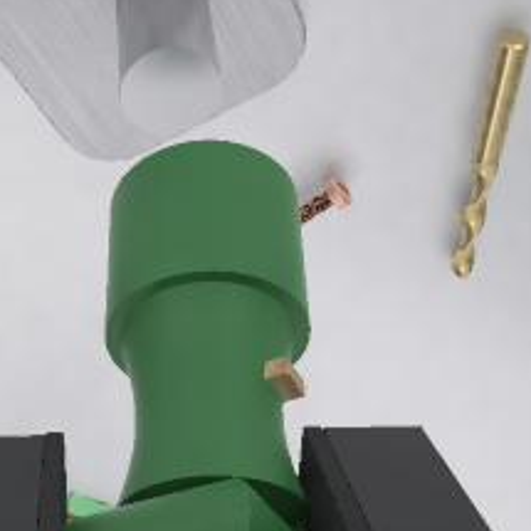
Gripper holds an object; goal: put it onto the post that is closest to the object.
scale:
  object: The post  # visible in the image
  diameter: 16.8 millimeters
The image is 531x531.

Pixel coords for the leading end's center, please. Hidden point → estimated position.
(203, 212)
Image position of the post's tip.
(170, 93)
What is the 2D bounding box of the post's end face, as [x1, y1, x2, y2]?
[120, 47, 221, 134]
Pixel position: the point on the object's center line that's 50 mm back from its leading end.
(211, 512)
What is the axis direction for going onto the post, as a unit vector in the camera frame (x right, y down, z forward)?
[-0.03, -0.85, 0.53]
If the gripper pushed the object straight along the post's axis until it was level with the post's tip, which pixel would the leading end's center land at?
(189, 90)
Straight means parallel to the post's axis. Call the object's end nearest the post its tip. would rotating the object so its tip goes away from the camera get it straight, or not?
yes
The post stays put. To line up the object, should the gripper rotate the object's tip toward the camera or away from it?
Rotate the tip 2° away from the camera.
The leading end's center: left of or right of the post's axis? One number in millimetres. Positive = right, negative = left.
3
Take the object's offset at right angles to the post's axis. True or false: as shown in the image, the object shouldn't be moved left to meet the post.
False
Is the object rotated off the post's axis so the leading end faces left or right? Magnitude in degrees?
right, 4°
